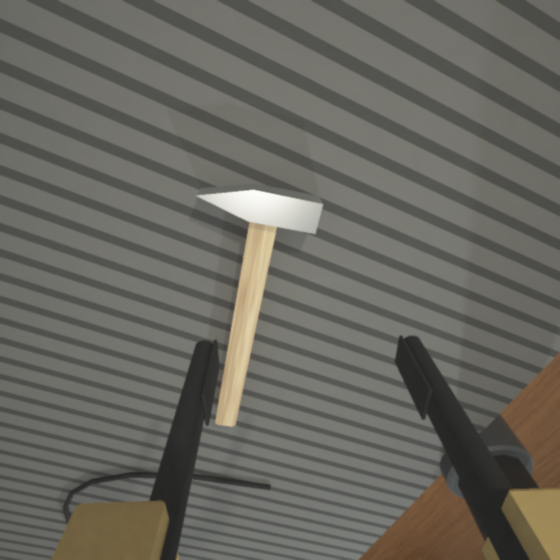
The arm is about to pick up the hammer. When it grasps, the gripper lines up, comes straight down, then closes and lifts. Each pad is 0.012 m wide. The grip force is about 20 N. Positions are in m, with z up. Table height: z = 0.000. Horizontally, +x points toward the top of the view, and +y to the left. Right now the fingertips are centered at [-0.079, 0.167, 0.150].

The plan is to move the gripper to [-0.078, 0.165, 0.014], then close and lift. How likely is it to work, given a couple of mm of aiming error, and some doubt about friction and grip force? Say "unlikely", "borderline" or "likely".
borderline
